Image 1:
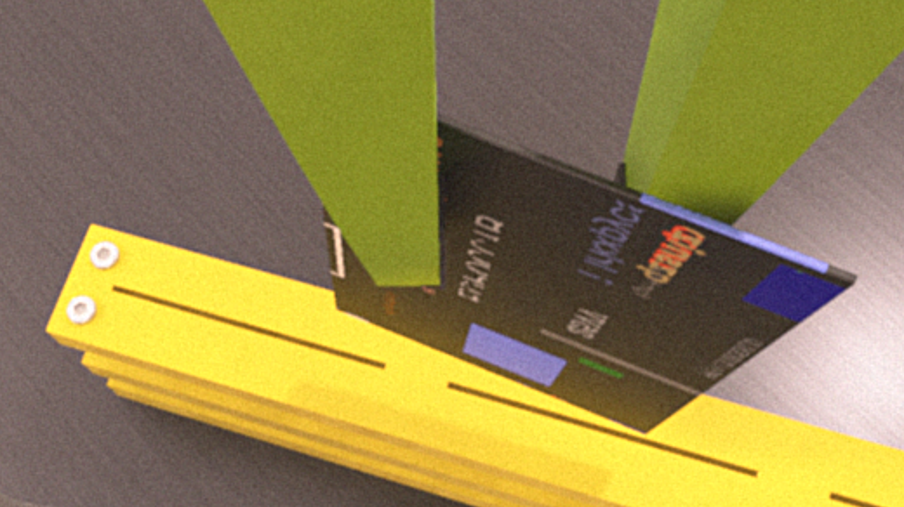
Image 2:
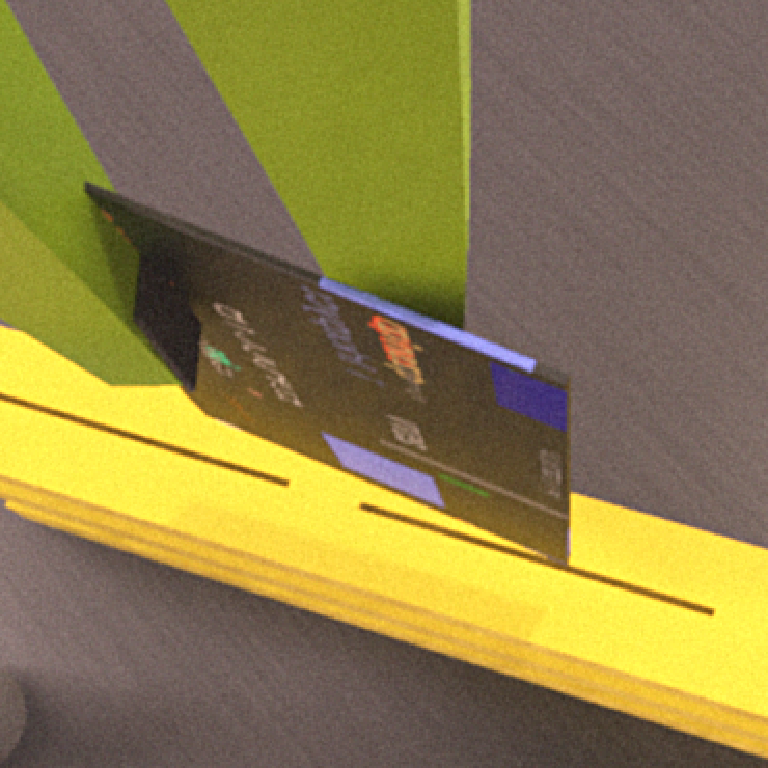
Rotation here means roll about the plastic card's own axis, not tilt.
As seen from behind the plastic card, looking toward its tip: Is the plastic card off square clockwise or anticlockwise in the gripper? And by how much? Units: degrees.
clockwise, 23°
